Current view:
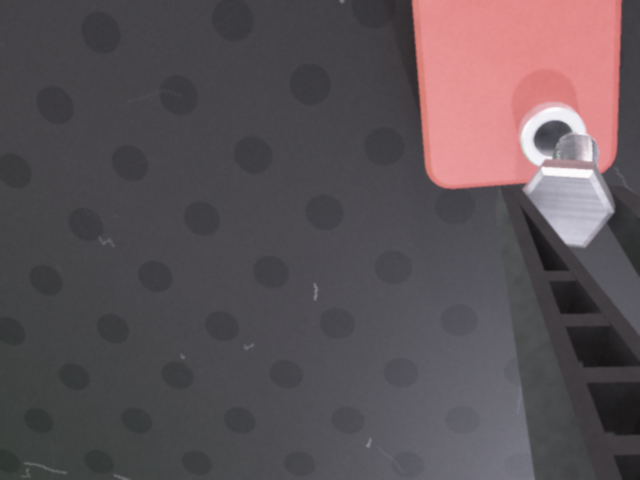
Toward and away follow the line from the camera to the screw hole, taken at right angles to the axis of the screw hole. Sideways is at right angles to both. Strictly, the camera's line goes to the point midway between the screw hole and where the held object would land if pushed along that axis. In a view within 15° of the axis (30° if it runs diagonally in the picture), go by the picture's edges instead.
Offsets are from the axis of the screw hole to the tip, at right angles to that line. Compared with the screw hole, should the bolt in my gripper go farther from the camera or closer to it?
It should go farther from the camera.
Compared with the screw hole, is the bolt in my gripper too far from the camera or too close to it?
It's too close to the camera.
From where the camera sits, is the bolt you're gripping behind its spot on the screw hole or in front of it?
In front
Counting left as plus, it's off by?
-3 mm
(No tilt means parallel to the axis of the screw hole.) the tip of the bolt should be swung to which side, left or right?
left
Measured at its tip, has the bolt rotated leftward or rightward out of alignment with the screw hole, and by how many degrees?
Rightward, 12°
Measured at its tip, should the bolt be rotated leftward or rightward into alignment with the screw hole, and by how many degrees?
Leftward, 12°
